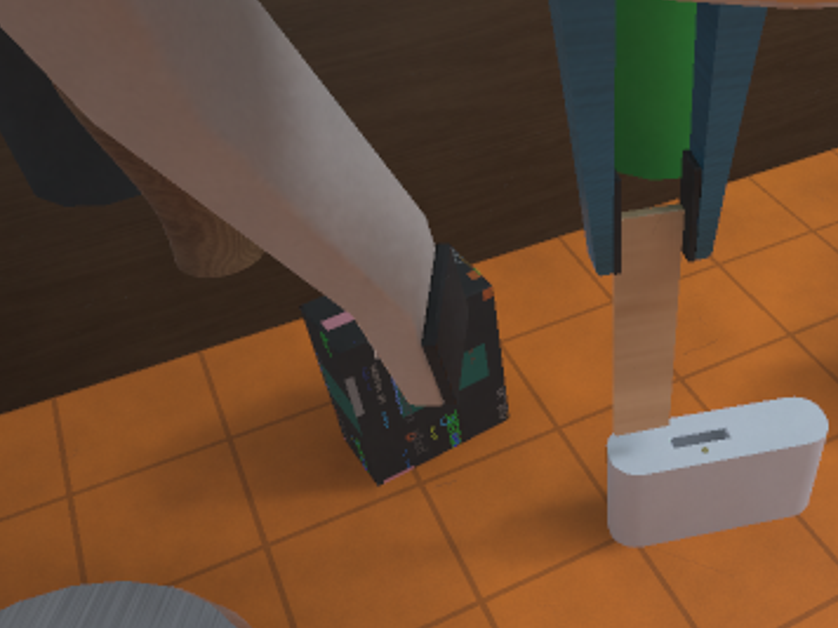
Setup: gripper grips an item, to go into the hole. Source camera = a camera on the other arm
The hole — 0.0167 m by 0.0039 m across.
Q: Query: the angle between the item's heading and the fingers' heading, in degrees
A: 1

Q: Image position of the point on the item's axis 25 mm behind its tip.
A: (643, 363)

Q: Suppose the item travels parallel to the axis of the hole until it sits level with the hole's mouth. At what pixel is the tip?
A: (640, 450)

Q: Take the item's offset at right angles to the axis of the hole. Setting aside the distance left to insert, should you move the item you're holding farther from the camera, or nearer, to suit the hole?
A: Farther

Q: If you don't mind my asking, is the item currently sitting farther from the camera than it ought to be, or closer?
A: closer

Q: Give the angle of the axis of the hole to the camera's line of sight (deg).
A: 42

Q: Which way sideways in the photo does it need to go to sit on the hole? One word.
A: right

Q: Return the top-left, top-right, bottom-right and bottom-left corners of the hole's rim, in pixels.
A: (670, 437), (725, 427), (729, 437), (673, 447)

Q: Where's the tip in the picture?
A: (641, 428)

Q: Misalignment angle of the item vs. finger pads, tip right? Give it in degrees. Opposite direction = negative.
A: 0

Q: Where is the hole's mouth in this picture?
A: (699, 437)
